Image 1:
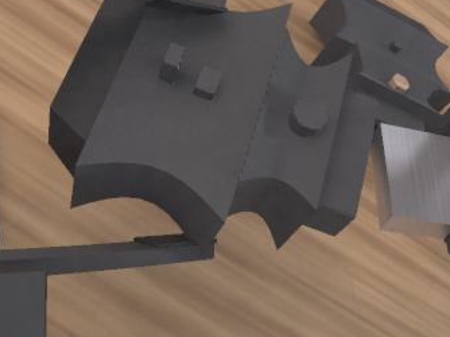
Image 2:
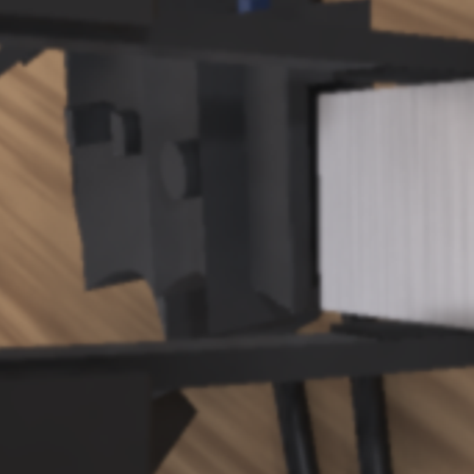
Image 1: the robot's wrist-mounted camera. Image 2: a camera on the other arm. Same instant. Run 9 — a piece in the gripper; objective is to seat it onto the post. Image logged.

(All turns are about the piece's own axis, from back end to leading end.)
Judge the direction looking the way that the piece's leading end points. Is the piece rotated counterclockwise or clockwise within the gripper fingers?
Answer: Counterclockwise

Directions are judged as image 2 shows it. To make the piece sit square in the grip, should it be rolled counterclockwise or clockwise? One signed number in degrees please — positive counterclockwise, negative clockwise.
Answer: 29.9

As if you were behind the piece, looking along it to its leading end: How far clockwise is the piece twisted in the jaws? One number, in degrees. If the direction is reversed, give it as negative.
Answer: -29.9
